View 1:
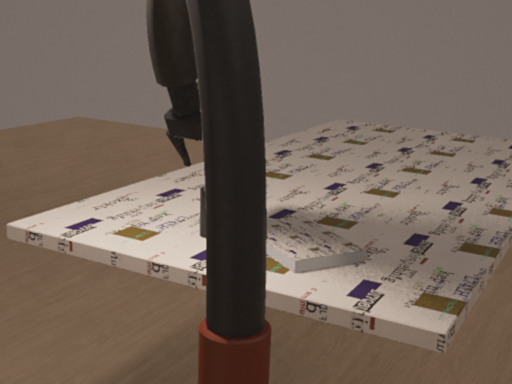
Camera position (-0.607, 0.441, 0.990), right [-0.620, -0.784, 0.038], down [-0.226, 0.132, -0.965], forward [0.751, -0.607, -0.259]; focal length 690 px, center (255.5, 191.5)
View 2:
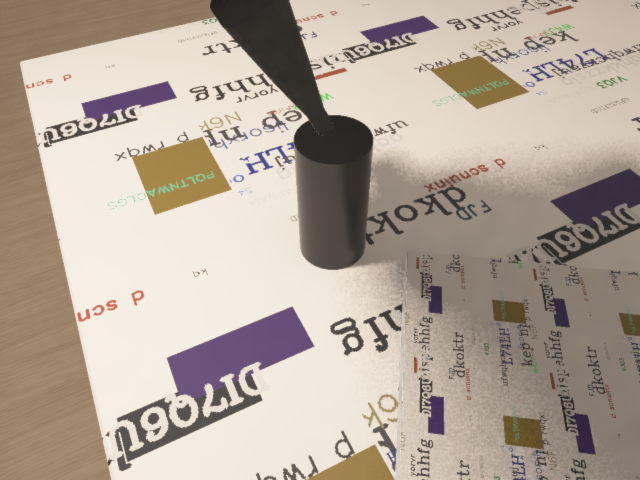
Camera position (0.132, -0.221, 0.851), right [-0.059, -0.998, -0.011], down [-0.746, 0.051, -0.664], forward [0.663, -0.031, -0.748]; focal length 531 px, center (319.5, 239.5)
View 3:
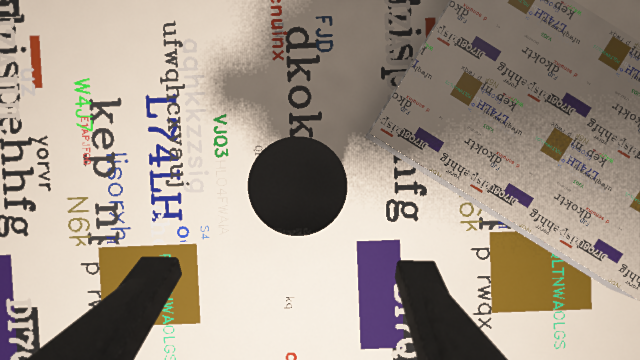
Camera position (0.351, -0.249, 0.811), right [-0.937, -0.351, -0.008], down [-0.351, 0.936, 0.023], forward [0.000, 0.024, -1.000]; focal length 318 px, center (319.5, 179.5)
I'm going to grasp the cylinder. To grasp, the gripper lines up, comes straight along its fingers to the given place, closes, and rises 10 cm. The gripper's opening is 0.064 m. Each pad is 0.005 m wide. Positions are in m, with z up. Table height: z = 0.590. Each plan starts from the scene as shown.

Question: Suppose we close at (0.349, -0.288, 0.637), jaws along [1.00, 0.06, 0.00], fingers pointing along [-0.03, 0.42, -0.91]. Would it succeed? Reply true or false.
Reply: false

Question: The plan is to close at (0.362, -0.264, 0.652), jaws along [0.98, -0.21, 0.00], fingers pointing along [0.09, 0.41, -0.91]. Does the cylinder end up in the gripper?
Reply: No.

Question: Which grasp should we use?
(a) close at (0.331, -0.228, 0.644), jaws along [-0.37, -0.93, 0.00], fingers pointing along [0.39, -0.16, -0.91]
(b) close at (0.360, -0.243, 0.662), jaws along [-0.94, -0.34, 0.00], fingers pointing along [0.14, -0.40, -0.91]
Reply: (b)
